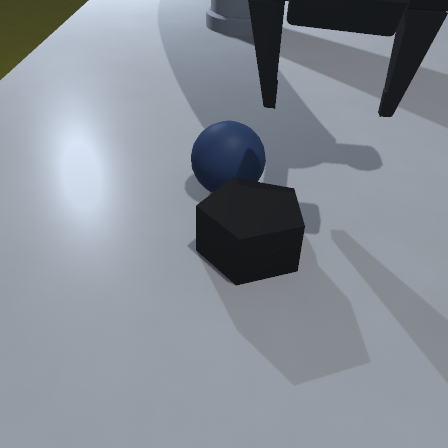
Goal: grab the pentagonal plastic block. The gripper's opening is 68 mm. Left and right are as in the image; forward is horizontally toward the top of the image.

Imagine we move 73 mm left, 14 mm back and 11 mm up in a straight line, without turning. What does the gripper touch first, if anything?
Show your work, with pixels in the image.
Path of the gripper's tip: (326, 110) to (217, 99)
Height above the table: 45 mm to 56 mm
Nothing is in the way.
Answer: Nothing
